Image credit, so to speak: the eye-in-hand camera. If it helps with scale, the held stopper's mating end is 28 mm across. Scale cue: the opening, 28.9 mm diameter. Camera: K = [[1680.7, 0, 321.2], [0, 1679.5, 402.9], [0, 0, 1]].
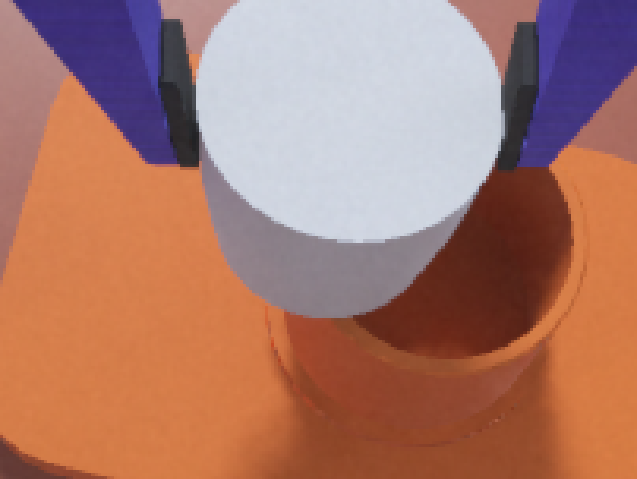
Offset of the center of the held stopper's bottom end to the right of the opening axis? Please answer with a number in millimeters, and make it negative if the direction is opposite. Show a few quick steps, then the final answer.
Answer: Lower end at [323, 216], opening at [444, 233]
Gap along the axis ≈ 1.4 mm
Pushed straight in, it lands at [322, 220]
Its miss has a component of 118.8 px left
Scale that way ≈ 9.06 px/mm
Offset = 118.8 / 9.06 = 13.1 mm
Answer: -13.1
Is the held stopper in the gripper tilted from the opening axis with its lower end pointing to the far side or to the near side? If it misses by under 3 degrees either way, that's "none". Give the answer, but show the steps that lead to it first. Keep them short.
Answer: If it were straight, the held stopper would be seen about 20° from end-on
It's seen about 26° from end-on
Its upper end leans 26 - 20 = 6° to the far side, so its lower end points to the near side
Answer: near side
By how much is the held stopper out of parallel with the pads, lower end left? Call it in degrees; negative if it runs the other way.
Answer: 6
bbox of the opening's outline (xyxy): [315, 112, 572, 358]
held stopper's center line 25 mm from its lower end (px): [350, 102]
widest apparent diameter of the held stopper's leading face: 221 px
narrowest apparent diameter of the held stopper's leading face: 198 px
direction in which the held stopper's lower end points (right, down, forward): [-0.10, 0.33, 0.94]
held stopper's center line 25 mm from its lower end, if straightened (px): [346, 127]
